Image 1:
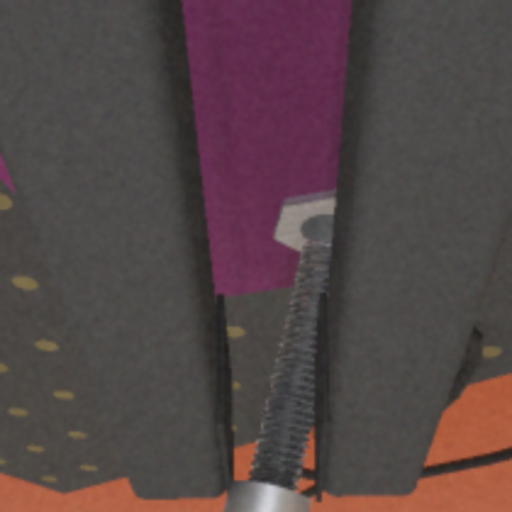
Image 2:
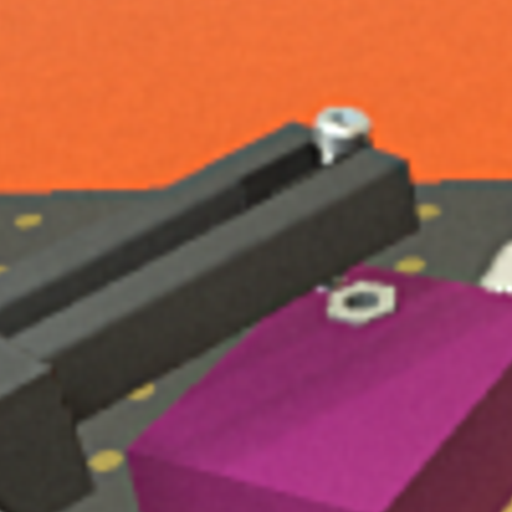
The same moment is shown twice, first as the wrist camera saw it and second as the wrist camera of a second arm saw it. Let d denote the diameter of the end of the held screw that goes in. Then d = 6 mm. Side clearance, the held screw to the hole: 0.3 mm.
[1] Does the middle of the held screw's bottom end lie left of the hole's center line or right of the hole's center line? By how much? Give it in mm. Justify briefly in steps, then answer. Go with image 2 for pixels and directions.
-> Tip at (327, 282), hole at (361, 301)
Gap along the axis ≈ 7.2 mm
Pushed straight in, it lands at (332, 316)
Its miss has a component of 31.3 px left
Scale that way ≈ 5.48 px/mm
Offset = 31.3 / 5.48 = 5.7 mm
Answer: left, 5.7 mm
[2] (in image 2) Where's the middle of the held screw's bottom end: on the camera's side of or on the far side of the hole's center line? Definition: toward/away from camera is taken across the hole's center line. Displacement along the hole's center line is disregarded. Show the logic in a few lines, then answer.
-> Image 2: tip at (327, 282), hole at (361, 301)
Image 1: tip at (327, 252), hole at (327, 230)
Let g be the gap along the axis, d the offset away from image 2's camera, and s the offset to the right in image 2
s ≈ -5.7 mm
In image 2 it looks 4.1 mm out along the axis: 0.86 g + 0.51 d + 0.01 s = 4.1
In image 1 it looks 0.1 mm across the axis (right is positive): 0.81 d - 0.59 s = 0.1
Solving: g = 7.2 mm, d = -4.0 mm
Answer: camera's side
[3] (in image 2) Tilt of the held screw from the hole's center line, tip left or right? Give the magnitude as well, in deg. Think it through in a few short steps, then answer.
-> Tip at (327, 282)
30 mm back along its center line: (342, 133)
If it were straight, that would be at (305, 129)
The difference has a component of 35.8 px right
At about 5.91 px/mm, that's 35.8 / 5.91 = 6.1 mm
Its back end leans asin(6.1 / 30) = 12° that way, so its tip points left
Answer: left, 12°
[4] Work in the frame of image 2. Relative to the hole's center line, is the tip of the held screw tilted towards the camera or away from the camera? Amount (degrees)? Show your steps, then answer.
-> If it were straight, the held screw would be seen about 60° from end-on
It's seen about 57° from end-on
Its back end leans 60 - 57 = 3° towards the camera, so its tip points away from the camera
Answer: away, 3°
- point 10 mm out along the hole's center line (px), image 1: (323, 304)
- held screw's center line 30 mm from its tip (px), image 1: (267, 506)
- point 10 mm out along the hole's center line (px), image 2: (355, 253)
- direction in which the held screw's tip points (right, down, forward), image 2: [-0.08, 0.77, 0.63]
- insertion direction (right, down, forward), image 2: [0.13, 0.81, 0.58]
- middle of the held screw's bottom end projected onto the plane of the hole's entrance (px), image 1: (329, 195)
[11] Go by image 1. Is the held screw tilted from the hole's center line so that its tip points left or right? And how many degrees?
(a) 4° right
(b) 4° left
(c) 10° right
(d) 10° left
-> c
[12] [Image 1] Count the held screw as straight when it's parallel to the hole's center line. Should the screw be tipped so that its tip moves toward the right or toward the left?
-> Its tip should move toward the left.
